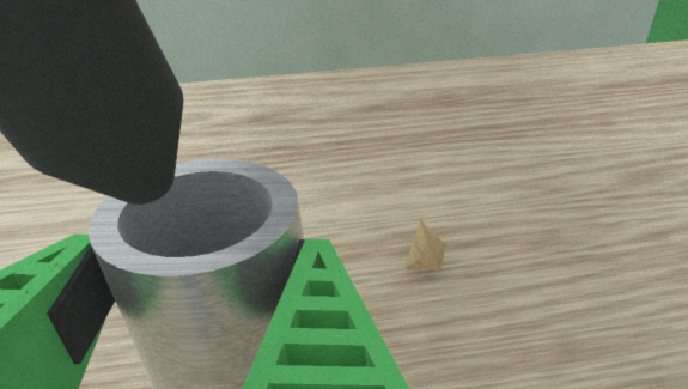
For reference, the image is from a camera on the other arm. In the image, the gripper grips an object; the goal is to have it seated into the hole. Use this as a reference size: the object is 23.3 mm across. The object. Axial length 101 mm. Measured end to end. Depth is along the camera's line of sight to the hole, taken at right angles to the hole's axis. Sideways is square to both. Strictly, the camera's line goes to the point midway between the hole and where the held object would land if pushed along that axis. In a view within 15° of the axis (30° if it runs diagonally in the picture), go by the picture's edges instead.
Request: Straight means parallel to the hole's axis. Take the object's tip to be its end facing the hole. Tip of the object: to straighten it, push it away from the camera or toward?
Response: Toward

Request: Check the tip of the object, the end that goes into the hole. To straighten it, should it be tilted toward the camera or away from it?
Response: Toward the camera

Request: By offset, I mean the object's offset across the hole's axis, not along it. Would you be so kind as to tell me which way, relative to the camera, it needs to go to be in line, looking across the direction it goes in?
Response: Away from the camera

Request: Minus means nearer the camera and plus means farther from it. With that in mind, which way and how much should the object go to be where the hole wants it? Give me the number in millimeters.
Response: +10.1 mm

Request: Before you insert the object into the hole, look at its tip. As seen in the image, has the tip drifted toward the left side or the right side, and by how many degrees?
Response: The right side, 11 degrees

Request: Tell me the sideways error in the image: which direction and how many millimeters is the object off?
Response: Left, 6.5 mm
